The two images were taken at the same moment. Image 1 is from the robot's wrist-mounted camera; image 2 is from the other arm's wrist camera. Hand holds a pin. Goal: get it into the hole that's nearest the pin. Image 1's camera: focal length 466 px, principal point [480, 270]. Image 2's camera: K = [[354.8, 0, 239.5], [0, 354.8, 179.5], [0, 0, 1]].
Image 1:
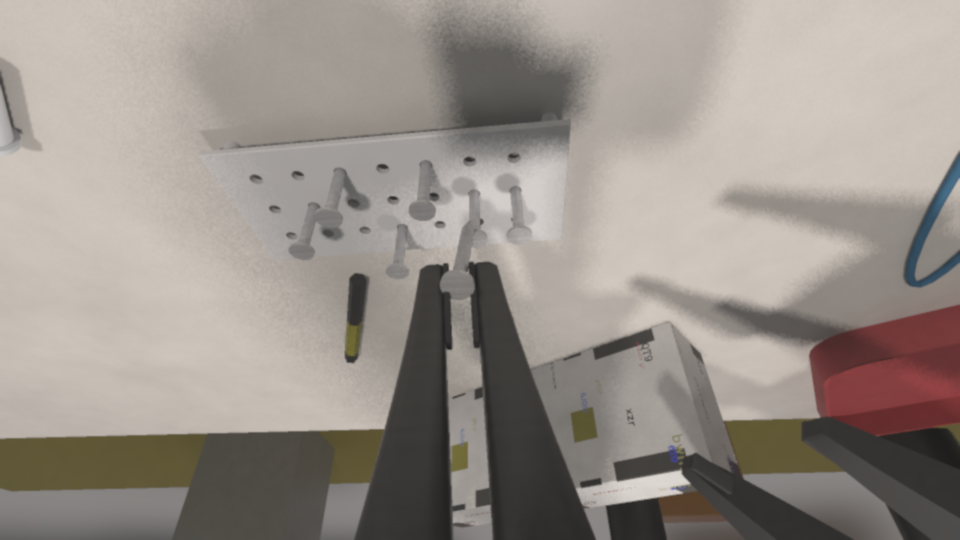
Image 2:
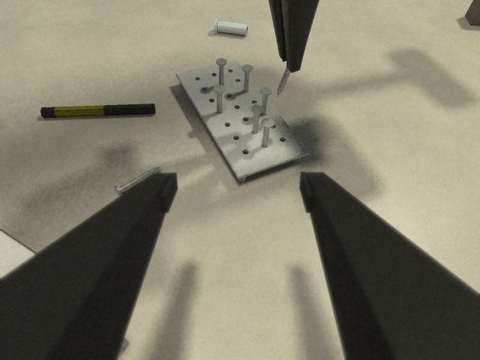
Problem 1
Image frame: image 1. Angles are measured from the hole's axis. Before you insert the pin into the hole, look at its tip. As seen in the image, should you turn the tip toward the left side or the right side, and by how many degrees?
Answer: The left side, 5 degrees

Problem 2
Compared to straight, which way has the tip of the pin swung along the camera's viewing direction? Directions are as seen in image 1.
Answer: Away from the camera

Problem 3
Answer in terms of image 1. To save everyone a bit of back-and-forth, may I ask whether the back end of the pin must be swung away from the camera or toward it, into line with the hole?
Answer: Away

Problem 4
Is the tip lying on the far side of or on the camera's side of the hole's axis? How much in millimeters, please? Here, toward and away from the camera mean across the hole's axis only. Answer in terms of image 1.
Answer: 0 mm

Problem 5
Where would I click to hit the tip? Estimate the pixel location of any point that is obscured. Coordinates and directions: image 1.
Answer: [469, 221]

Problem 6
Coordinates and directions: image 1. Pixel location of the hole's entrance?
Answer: [469, 161]

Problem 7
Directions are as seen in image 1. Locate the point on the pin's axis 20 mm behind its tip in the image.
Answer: [462, 257]

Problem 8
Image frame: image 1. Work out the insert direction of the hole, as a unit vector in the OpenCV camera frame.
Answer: [-0.02, -0.80, 0.60]

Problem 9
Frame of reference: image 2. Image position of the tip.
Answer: [277, 96]

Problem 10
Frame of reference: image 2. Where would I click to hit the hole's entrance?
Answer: [272, 126]

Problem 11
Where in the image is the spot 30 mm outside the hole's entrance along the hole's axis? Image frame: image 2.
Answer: [277, 92]

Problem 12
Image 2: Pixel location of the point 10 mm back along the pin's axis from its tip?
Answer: [282, 83]

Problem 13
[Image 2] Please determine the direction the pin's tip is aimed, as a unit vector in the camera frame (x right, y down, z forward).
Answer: [-0.30, 0.73, 0.62]

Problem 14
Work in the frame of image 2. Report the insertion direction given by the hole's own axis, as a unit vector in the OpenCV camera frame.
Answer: [-0.04, 0.62, 0.79]

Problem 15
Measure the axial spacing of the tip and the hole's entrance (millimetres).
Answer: 27

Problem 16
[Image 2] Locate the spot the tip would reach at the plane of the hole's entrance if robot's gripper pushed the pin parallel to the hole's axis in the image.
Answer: [272, 126]

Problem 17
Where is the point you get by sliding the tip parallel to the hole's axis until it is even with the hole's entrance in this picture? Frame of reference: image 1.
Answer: [469, 161]

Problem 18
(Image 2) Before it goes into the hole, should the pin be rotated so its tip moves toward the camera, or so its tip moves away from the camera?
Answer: It should be rotated so its tip moves away from the camera.
